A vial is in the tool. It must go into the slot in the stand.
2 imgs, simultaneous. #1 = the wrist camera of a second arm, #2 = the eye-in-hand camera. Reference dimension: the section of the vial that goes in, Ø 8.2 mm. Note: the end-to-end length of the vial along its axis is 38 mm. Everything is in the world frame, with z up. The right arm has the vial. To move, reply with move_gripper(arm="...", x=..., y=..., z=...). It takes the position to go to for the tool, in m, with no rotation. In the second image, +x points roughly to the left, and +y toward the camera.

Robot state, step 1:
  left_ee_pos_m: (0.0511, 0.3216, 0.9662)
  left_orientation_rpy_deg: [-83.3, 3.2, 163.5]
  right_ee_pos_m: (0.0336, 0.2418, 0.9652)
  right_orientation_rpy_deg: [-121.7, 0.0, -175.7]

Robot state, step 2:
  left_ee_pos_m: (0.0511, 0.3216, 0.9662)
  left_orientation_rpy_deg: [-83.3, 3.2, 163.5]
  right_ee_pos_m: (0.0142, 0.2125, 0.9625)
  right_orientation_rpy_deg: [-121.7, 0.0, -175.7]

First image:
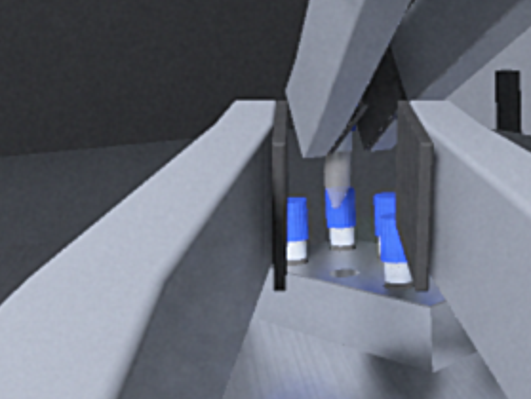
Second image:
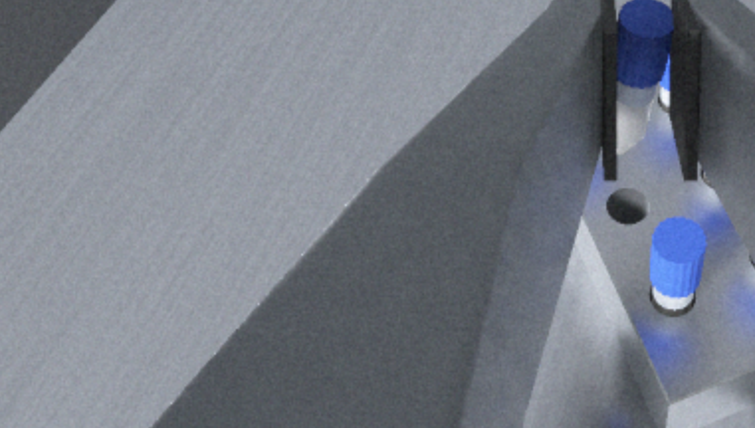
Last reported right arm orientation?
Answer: [-121.7, 0.0, -175.7]

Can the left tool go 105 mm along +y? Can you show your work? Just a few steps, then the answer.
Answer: Now at (0.0511, 0.3216, 0.9662)
Move by (0.0000, 0.1050, 0.0000)
x: 0.0511 + 0.0000 = 0.0511
y: 0.3216 + 0.1050 = 0.4266
z: 0.9662 + 0.0000 = 0.9662
Answer: move_gripper(arm="left", x=0.0511, y=0.4266, z=0.9662)

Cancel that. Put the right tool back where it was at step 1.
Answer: move_gripper(arm="right", x=0.0336, y=0.2418, z=0.9652)

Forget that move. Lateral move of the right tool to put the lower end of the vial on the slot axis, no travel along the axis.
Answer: move_gripper(arm="right", x=0.0124, y=0.2114, z=0.9625)
